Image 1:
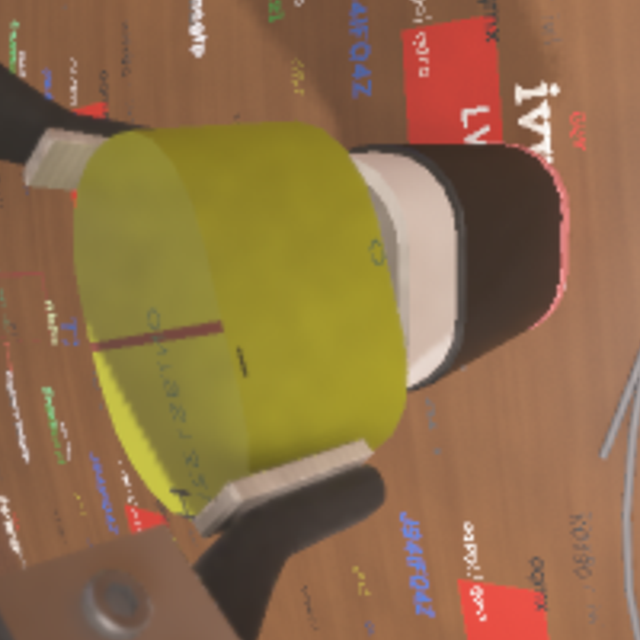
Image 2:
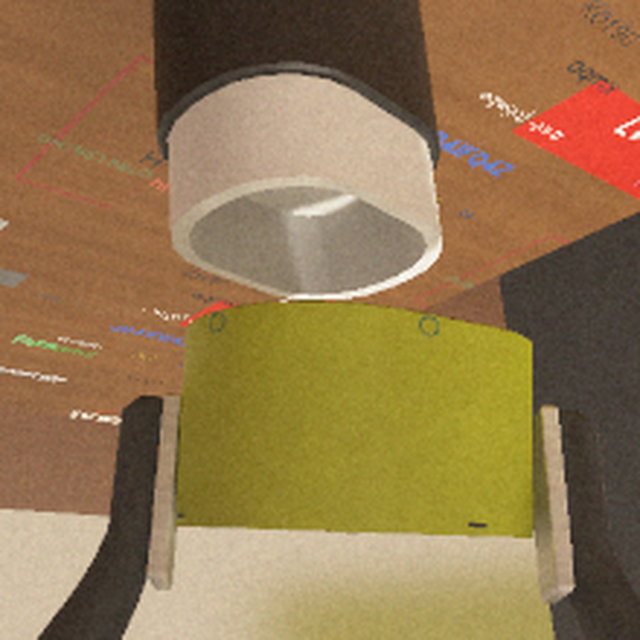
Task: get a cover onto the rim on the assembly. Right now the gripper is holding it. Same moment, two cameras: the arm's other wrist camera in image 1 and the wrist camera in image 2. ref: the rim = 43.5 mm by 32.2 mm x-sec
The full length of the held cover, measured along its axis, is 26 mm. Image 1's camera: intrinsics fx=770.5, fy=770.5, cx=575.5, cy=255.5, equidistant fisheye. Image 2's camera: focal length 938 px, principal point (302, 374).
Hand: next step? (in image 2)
Tilt the cover's tail end 7° right and 9° toward the camera, pivoting on its leading end. Twist it 15° clockwise, as seen from its tail end. Move the cover 5.9 mm left and 8.3 mm away from the camera. Then slide it straight on.

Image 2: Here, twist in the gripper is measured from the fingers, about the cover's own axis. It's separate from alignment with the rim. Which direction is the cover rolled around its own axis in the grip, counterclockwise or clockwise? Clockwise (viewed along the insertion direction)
clockwise
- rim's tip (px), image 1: (328, 284)
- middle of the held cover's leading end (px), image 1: (303, 293)
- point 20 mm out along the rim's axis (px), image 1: (248, 306)
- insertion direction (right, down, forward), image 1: [0.32, -0.13, 0.94]
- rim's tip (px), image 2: (311, 247)
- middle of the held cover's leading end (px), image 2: (360, 339)
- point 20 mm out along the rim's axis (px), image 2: (321, 371)
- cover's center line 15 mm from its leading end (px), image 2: (358, 449)
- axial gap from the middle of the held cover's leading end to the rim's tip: 18.8 mm
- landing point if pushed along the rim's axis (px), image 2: (348, 217)
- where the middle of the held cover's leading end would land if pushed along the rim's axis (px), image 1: (375, 273)
